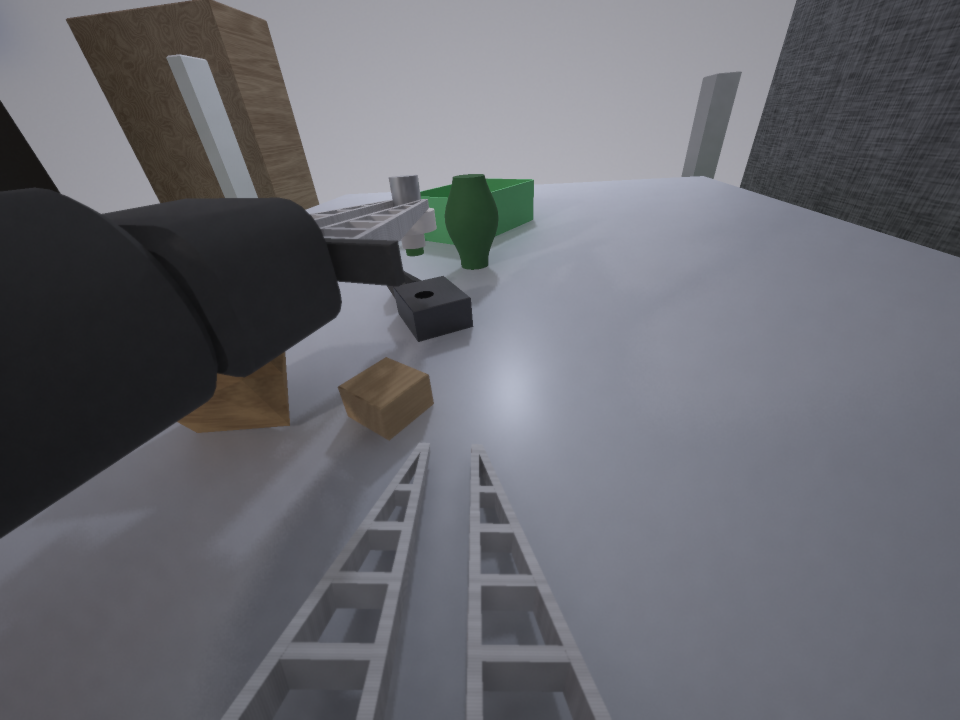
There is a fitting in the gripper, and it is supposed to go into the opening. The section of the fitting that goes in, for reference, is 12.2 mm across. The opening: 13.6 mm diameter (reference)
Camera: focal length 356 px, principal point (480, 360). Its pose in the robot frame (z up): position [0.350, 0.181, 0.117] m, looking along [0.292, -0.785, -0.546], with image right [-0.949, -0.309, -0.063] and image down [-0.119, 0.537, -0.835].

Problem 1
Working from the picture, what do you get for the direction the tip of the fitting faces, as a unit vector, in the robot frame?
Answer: [-0.02, 0.05, -1.00]
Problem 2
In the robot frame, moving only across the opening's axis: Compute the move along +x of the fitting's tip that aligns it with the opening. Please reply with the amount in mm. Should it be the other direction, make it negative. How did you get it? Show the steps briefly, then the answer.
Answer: Move right ≈ 1.5 mm, along [-0.87, -0.49, 0.00]
Move farther from the camera ≈ -18.3 mm, along [0.49, -0.87, 0.00]
x: 1.5 × -0.87 + -18.3 × 0.49 = -10.3 mm
Answer: -10.3
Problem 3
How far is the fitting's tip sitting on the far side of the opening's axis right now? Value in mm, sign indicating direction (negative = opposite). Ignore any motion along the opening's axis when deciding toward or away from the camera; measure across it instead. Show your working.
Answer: Tip at (415, 254), opening at (424, 294)
Gap along the axis ≈ 23.1 mm
Pushed straight in, it lands at (420, 285)
Its miss has a component of 9.5 px farther from the camera
Scale that way ≈ 0.52 px/mm
Offset = 9.5 / 0.52 = 18.3 mm
Answer: 18.3
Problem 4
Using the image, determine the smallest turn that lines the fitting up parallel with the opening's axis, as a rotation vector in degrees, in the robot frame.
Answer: [-3, -1, 0]
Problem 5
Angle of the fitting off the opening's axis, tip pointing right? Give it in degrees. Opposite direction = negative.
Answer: 0
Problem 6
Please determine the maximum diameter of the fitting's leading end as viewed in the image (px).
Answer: 17 px
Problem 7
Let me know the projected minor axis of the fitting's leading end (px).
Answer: 4 px
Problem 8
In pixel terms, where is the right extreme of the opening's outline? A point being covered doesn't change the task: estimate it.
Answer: (433, 293)
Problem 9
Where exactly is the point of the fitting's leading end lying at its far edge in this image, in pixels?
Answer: (415, 252)
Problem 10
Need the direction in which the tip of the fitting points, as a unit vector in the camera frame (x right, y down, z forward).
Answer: [0.07, 0.86, 0.50]
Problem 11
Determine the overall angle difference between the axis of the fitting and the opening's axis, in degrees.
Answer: 3 degrees
